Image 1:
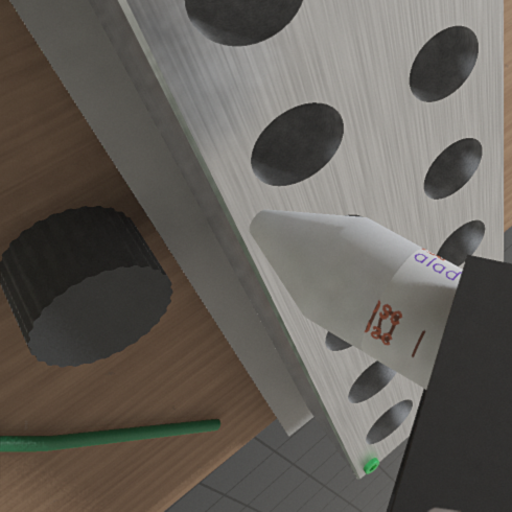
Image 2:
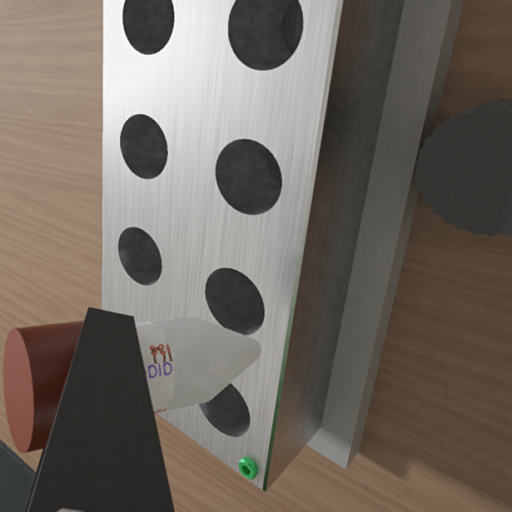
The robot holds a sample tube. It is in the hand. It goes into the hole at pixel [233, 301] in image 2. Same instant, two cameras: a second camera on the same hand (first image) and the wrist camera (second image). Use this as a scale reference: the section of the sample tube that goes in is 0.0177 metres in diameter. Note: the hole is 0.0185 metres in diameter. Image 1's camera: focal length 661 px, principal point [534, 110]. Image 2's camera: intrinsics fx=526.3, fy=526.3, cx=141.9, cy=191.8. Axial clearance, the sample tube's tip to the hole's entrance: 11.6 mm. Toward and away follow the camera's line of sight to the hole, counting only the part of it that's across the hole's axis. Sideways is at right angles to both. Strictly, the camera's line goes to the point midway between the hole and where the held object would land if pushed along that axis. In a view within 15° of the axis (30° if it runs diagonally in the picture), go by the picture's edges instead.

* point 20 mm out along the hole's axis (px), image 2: [184, 333]
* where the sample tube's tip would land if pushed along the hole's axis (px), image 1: [226, 181]
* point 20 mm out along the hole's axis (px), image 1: [360, 210]
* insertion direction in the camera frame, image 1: [-0.69, -0.53, 0.50]
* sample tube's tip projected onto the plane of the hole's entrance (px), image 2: [280, 327]
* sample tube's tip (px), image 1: [258, 221]
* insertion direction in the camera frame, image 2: [0.69, -0.23, 0.68]
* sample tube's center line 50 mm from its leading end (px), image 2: [41, 384]
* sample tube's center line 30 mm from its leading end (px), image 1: [413, 309]
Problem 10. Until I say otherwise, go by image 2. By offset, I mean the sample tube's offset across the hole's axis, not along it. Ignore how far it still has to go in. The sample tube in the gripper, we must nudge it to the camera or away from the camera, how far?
Away from the camera, 7.5 mm.
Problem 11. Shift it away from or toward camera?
Away
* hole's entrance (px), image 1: [299, 145]
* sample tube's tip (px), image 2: [254, 348]
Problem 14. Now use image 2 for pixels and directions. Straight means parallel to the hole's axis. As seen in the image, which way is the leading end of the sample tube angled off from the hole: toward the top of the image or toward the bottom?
bottom
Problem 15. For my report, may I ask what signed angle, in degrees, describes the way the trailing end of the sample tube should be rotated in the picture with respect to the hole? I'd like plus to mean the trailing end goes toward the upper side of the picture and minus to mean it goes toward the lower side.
-21°
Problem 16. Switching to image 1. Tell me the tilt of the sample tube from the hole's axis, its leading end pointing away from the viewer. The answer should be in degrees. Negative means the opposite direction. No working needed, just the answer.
-13
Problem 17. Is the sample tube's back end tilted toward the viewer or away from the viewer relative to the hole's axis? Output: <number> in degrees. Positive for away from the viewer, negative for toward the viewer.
13
